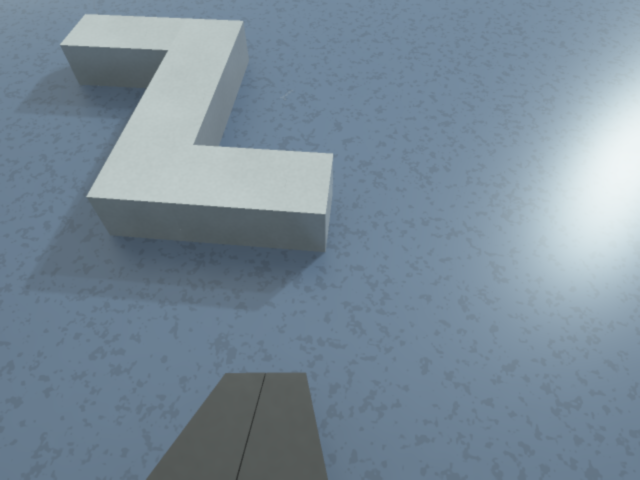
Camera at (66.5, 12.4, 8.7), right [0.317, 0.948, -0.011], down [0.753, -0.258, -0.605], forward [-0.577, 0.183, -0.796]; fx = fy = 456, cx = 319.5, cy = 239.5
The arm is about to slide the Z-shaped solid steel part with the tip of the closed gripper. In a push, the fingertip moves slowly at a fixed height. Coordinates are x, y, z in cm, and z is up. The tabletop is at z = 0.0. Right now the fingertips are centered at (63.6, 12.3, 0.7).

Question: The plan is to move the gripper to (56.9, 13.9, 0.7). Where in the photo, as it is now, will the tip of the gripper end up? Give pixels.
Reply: (263, 135)

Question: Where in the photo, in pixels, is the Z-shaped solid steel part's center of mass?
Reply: (185, 113)

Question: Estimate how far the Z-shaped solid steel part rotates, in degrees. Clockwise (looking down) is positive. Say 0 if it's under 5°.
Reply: -16
